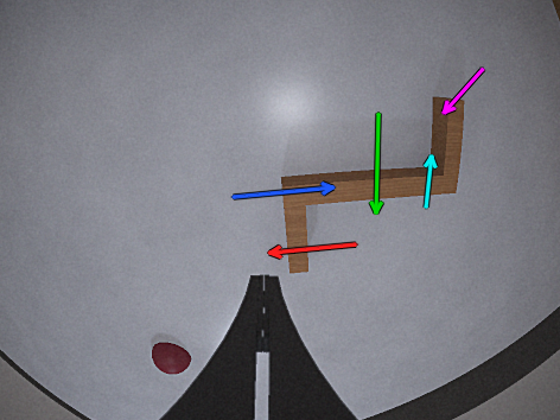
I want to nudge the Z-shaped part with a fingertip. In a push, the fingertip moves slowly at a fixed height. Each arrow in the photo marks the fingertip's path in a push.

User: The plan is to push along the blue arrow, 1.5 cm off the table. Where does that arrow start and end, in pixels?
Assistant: From (233, 196) to (332, 187)

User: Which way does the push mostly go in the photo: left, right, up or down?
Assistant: right

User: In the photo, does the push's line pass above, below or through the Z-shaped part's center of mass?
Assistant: Through it

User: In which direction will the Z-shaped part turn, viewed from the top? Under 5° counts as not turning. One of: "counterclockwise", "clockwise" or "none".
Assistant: none
